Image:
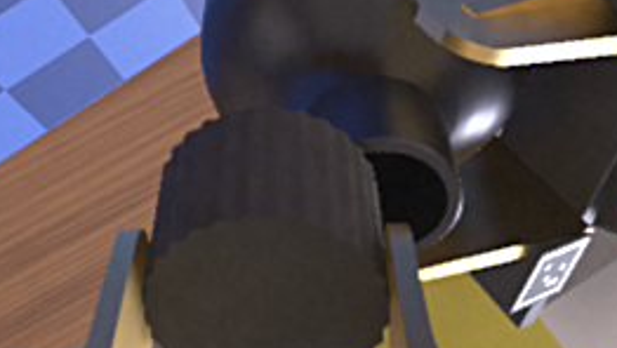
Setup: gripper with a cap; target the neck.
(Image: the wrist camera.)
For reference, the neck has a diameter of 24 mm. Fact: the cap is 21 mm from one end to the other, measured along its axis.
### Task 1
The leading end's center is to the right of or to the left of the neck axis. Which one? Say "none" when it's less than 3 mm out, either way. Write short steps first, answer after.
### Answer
Leading end at (267, 193), neck at (383, 202)
Gap along the axis ≈ 4.5 mm
Pushed straight on, it lands at (267, 171)
Its miss has a component of 113.0 px to the left
Scale that way ≈ 6.66 px/mm
Offset = 113.0 / 6.66 = 17.0 mm
Final answer: left
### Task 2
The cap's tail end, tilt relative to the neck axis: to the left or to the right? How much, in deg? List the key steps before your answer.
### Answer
Leading end at (267, 193)
20 mm back along its center line: (265, 307)
If it were straight, that would be at (265, 307)
The difference has a component of 0.0 px to the left
At about 7.9 px/mm, that's 0.0 / 7.9 = 0.0 mm
Its tail end leans asin(0.0 / 20) = 0° that way
Final answer: 0°
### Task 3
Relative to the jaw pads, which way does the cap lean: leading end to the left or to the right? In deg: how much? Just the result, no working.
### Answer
0°
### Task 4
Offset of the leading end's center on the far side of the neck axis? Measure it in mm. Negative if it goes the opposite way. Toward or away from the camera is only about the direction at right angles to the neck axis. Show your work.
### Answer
Leading end at (267, 193), neck at (383, 202)
Gap along the axis ≈ 4.5 mm
Pushed straight on, it lands at (267, 171)
Its miss has a component of 34.6 px nearer to the camera
Scale that way ≈ 5.12 px/mm
Offset = 34.6 / 5.12 = 6.8 mm
Final answer: -6.8
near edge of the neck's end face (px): (381, 142)
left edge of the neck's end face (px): (306, 204)
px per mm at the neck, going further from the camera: 5.0
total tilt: 0°
